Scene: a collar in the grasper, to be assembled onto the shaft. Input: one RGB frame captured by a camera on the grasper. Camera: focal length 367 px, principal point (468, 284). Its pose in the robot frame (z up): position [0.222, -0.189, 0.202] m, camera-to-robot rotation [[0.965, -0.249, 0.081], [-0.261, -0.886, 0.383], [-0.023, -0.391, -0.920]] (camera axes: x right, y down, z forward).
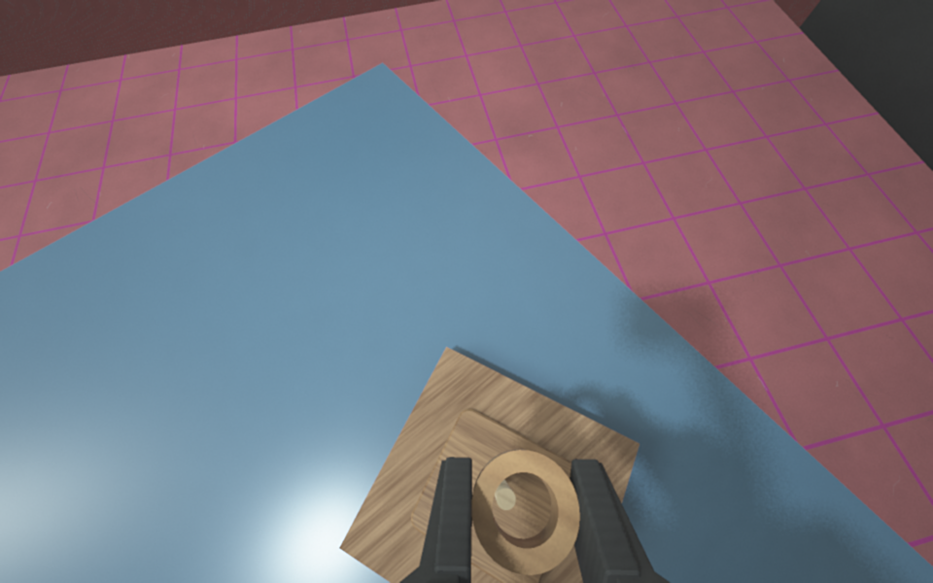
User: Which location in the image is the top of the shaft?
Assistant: (506, 499)
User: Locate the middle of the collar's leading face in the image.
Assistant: (521, 502)
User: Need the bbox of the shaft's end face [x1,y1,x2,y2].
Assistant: [496, 488, 515, 510]
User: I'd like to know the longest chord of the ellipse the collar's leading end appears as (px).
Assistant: 114 px
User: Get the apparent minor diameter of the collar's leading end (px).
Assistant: 97 px
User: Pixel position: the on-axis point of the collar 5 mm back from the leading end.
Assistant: (523, 506)
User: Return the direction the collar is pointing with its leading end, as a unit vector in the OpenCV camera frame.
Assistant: [0.03, 0.39, 0.92]
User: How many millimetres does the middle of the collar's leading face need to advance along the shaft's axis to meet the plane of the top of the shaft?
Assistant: Hard to tell from nearly end-on: probably 14 to 29 mm. A side view would help.
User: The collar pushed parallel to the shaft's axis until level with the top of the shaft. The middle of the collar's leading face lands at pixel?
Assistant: (512, 490)
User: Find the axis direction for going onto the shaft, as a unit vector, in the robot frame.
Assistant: [0.00, 0.00, -1.00]
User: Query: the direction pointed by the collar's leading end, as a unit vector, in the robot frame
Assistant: [0.00, 0.00, -1.00]
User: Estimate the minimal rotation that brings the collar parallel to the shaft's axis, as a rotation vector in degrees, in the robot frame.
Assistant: [0, 0, 0]
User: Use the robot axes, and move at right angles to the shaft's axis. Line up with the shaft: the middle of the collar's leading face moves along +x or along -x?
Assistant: -x
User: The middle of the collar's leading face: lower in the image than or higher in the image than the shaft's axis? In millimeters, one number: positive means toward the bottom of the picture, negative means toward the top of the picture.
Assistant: -2
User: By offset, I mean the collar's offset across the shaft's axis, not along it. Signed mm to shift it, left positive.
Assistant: 2 mm
